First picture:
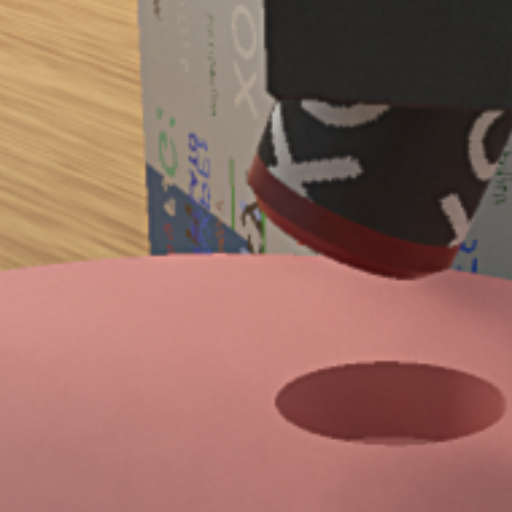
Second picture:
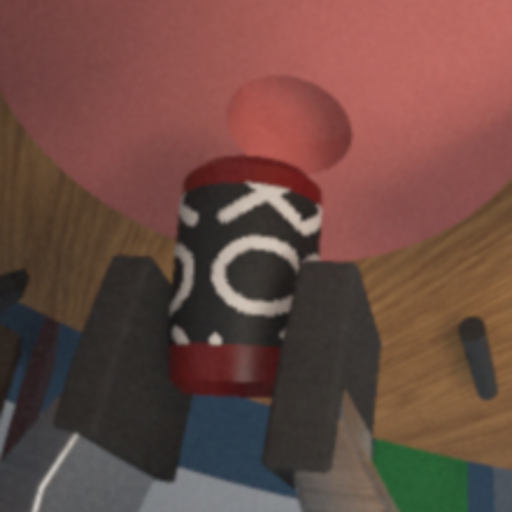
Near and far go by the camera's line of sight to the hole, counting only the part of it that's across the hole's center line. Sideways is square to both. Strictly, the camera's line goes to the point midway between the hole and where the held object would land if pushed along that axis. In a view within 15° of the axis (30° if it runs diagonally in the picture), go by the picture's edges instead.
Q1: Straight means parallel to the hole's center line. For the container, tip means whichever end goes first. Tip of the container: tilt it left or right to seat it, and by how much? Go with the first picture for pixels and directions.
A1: Right by 22°
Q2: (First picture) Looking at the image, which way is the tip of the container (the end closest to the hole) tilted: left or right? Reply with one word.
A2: left
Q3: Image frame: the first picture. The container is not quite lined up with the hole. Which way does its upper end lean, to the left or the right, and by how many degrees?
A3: To the right, 22°
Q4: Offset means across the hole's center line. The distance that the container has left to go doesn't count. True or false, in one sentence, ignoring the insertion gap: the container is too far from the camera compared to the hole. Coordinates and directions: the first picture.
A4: True, it is too far from the camera.
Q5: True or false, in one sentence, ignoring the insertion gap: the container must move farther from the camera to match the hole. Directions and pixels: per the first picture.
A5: False, it must not move farther from the camera.
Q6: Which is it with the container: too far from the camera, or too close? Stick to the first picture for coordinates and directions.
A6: Too far from the camera, 0.8 mm.
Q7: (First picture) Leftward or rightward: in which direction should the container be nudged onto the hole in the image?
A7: Rightward
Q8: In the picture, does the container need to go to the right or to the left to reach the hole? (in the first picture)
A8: It needs to go to the right.
